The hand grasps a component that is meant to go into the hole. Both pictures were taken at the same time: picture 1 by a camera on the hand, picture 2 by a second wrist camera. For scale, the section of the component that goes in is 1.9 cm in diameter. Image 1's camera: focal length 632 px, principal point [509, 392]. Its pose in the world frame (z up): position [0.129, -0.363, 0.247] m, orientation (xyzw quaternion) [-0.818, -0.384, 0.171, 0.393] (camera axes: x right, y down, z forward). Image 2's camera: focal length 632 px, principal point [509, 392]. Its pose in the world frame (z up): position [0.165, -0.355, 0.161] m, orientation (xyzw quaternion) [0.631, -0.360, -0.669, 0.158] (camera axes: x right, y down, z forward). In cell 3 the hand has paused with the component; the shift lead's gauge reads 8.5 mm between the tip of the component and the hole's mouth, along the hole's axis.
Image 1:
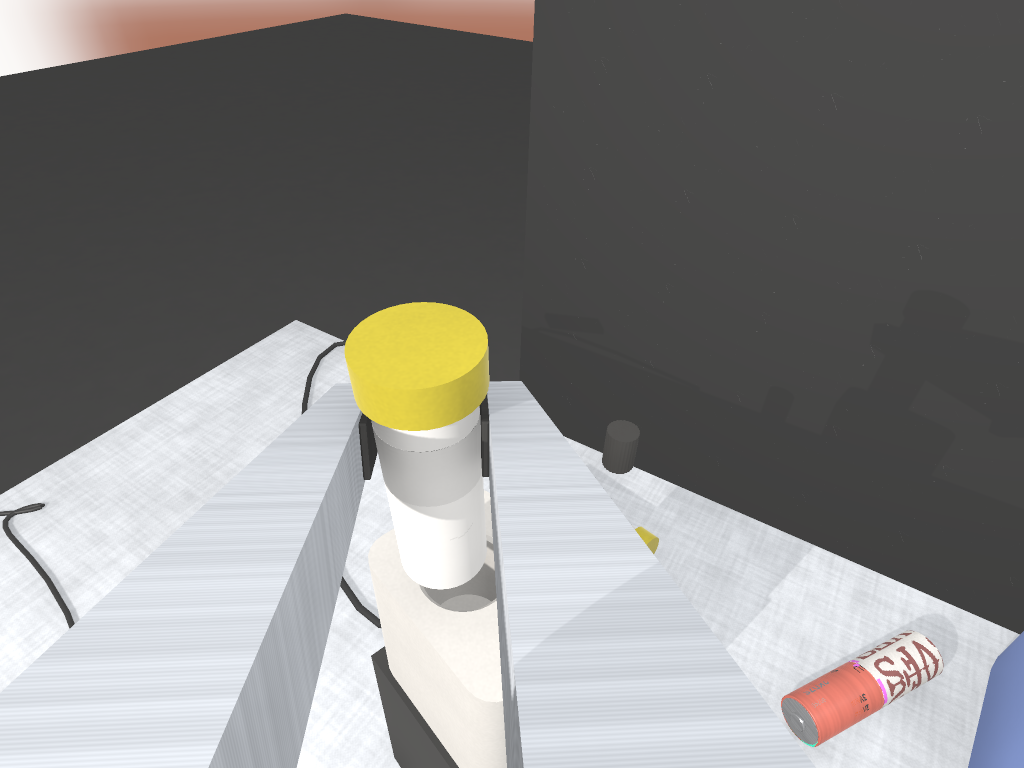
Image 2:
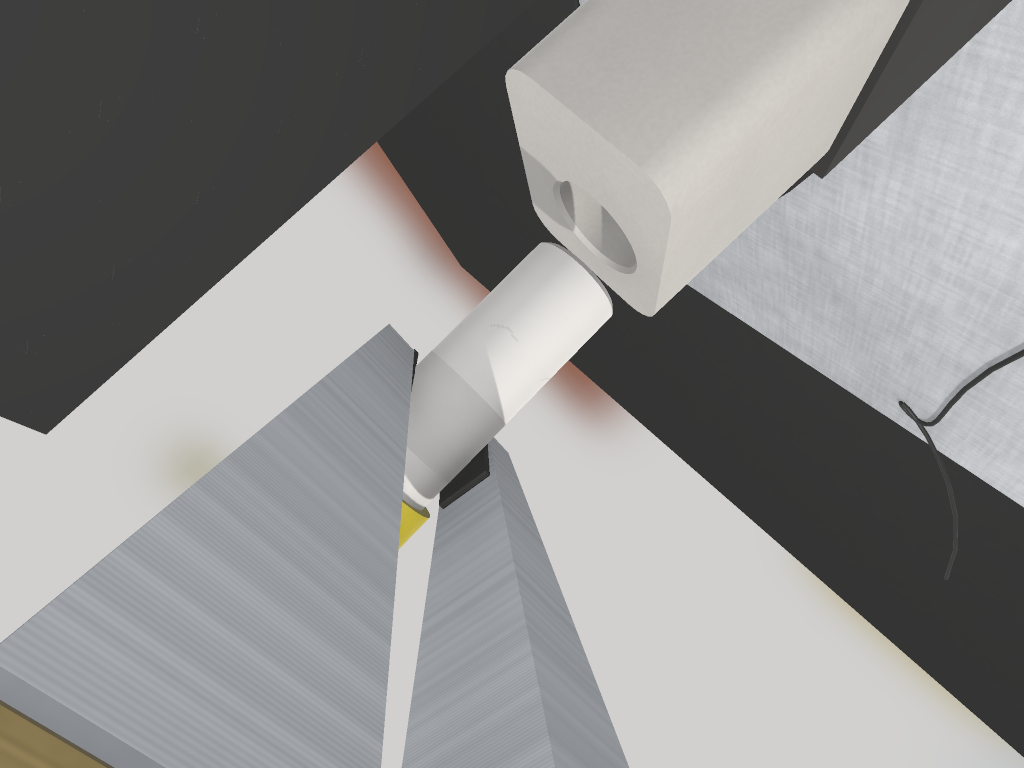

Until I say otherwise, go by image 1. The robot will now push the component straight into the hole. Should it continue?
No. Swing the component's tail end 3° farther from the camera, pivoting on its tip. Move the component 4.5 mm right and 1.4 mm farther from the camera. Then slide it straight in.
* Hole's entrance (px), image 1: [464, 569]
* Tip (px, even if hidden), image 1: [444, 553]
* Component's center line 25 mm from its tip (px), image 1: [434, 480]
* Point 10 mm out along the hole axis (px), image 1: [463, 542]
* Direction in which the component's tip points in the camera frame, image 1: [0.01, 0.74, 0.67]
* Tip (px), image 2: [578, 277]
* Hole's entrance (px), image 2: [594, 228]
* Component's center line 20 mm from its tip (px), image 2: [503, 353]
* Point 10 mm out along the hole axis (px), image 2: [555, 264]
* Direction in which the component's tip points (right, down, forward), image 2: [0.70, -0.71, 0.09]
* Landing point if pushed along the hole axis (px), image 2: [611, 246]
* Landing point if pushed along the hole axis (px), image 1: [445, 575]
